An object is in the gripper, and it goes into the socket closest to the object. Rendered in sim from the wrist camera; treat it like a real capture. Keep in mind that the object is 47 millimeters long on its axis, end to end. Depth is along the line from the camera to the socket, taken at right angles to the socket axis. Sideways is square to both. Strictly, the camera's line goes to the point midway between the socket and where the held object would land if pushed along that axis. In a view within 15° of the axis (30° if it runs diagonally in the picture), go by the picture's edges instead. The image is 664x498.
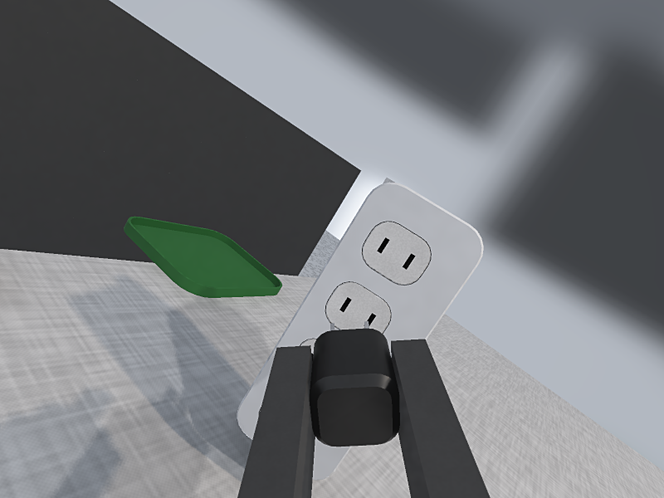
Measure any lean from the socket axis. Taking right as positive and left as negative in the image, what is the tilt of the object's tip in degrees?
-14°

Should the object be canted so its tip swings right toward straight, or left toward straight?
Right

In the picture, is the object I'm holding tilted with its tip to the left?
Yes

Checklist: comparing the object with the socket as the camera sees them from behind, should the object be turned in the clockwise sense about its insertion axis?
Yes

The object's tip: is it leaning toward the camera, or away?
toward

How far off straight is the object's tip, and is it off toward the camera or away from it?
7°, toward the camera

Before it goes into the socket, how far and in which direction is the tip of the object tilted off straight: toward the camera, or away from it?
7° toward the camera
